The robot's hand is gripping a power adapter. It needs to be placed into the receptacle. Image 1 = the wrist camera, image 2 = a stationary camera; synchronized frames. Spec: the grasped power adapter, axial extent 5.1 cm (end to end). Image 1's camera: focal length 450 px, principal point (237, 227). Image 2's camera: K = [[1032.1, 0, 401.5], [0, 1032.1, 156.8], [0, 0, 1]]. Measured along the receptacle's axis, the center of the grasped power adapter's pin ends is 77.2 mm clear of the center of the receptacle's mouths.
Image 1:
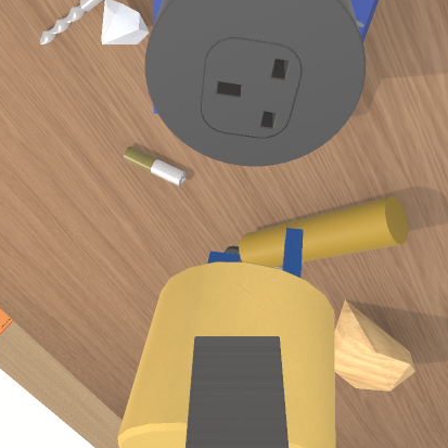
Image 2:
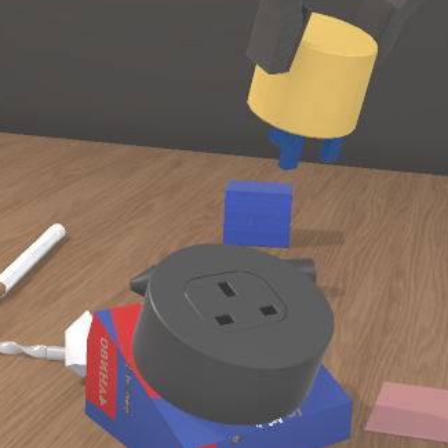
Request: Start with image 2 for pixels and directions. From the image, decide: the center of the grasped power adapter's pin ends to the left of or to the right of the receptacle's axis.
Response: right
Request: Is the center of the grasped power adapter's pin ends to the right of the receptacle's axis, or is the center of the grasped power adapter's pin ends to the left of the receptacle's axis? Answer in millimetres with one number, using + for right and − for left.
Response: 1.6
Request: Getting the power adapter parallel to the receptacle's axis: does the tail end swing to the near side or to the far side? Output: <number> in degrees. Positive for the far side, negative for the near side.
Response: -4.1
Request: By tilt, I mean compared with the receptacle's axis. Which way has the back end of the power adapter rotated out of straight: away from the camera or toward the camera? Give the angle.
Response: Away from the camera, 4.1°
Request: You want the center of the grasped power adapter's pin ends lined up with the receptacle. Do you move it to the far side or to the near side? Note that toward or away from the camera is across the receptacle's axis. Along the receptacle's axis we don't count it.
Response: far side
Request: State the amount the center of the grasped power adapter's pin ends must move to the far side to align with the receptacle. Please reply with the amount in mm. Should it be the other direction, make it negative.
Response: 2.8
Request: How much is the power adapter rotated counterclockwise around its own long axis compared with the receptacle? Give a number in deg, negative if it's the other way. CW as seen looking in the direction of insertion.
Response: 8.0
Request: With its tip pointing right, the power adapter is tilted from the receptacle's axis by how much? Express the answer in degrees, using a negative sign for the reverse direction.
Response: 3.6
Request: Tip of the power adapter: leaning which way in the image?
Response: Right
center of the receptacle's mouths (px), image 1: (249, 92)
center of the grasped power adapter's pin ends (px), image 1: (253, 259)
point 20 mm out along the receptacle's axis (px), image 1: (248, 124)
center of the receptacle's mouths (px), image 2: (236, 300)
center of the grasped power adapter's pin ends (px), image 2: (291, 152)
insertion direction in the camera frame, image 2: [-0.33, 0.83, 0.45]
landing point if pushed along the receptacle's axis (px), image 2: (238, 305)
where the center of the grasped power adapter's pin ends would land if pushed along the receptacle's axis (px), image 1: (257, 95)
